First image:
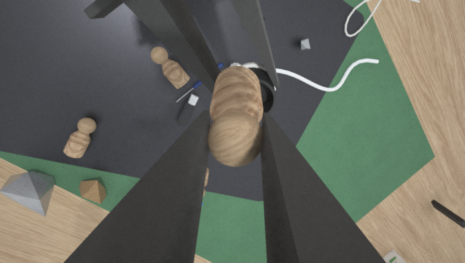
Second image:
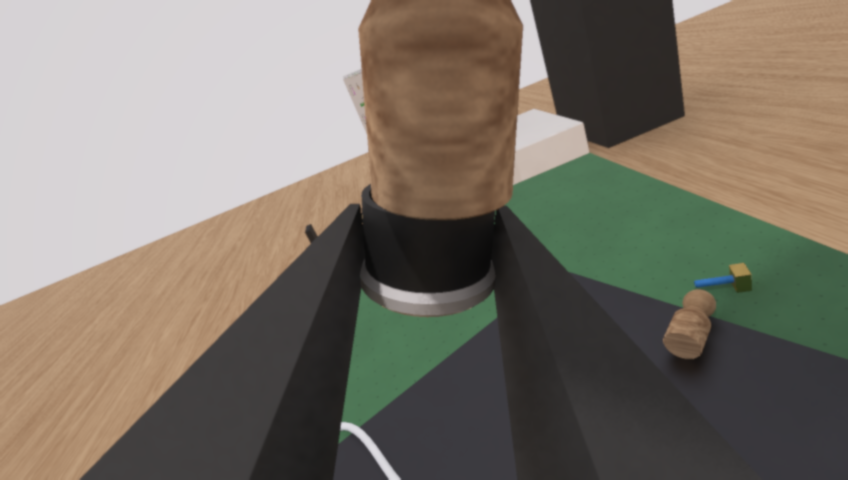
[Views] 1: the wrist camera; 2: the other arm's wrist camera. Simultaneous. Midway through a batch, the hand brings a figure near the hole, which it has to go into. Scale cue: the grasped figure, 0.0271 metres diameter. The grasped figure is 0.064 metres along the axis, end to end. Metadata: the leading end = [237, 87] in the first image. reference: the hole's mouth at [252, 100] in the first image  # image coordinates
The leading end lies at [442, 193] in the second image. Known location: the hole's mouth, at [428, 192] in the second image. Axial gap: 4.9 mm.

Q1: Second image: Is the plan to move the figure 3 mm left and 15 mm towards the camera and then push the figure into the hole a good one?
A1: Not yet. That move goes the wrong way. Shift the figure 3 mm left and 15 mm away from the camera. Then slide it straight in.
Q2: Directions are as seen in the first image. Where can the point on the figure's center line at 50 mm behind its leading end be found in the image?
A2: [235, 135]
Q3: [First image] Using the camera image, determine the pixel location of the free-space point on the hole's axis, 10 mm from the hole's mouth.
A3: [252, 108]
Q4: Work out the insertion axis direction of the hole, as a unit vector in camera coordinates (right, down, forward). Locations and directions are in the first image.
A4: [0.03, -0.61, 0.79]
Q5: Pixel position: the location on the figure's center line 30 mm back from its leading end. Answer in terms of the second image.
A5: [440, 21]
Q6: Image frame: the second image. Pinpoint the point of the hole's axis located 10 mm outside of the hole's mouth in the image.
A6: [429, 149]
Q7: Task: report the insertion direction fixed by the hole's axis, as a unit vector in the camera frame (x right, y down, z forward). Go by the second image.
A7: [-0.02, 0.90, 0.43]
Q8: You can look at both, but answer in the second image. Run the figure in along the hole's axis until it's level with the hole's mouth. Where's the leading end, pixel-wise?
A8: [441, 216]
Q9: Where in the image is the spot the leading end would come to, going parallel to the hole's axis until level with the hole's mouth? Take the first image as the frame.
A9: [237, 83]
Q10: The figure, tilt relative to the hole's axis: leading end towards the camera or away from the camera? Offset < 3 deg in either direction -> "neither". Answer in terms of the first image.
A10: neither
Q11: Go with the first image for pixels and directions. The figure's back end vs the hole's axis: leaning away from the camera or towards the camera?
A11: towards
